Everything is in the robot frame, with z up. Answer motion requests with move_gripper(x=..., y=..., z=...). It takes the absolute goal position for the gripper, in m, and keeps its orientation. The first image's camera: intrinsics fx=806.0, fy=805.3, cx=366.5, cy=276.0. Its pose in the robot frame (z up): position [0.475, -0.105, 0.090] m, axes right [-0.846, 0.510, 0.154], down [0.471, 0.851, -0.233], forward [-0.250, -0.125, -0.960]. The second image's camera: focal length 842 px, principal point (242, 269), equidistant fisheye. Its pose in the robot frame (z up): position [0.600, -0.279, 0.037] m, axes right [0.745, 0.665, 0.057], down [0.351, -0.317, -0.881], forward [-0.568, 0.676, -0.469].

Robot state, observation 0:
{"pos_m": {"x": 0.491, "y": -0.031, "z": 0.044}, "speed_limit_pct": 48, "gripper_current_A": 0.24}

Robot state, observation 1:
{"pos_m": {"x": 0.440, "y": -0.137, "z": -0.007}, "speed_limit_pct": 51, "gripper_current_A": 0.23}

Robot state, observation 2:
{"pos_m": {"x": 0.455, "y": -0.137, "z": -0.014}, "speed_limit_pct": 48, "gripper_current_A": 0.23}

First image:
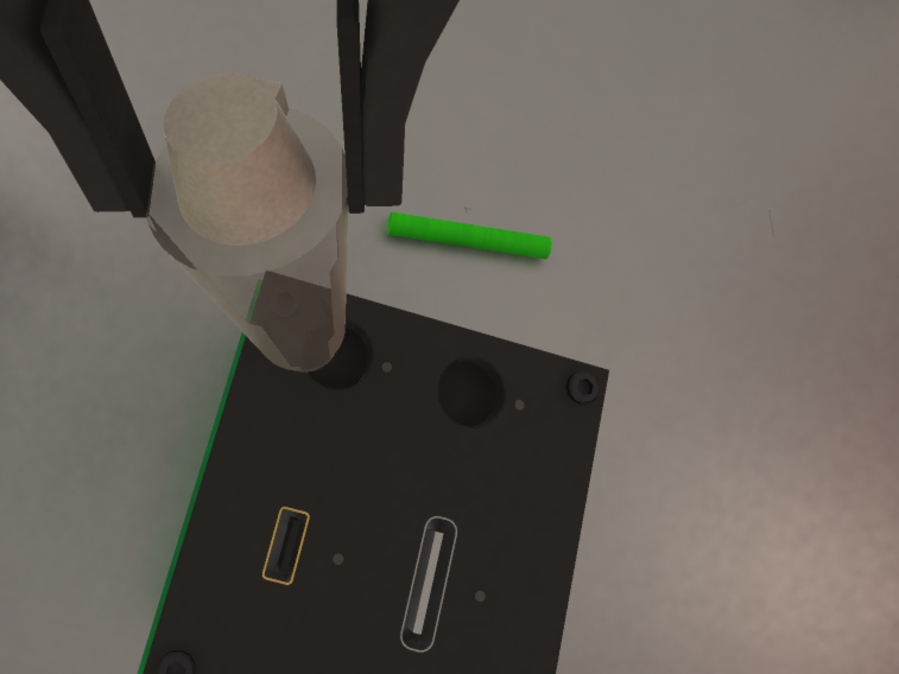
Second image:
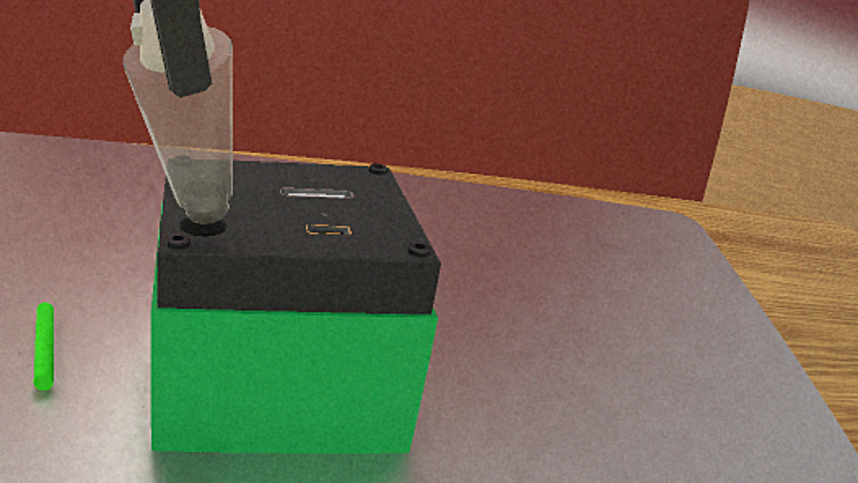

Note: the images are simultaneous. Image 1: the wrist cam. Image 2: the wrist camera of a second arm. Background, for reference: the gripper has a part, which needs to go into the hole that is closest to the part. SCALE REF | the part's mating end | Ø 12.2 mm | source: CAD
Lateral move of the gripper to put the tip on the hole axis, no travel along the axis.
move_gripper(x=0.449, y=-0.133, z=-0.014)
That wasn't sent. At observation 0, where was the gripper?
{"x": 0.491, "y": -0.031, "z": 0.044}
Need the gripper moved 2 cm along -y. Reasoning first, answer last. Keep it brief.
Now at {"x": 0.455, "y": -0.137, "z": -0.014}
Move by {"x": 0.000, "y": -0.020, "z": 0.000}
x: 0.455 + 0.000 = 0.455
y: -0.137 - 0.020 = -0.157
z: -0.014 + 0.000 = -0.014
Answer: move_gripper(x=0.455, y=-0.157, z=-0.014)
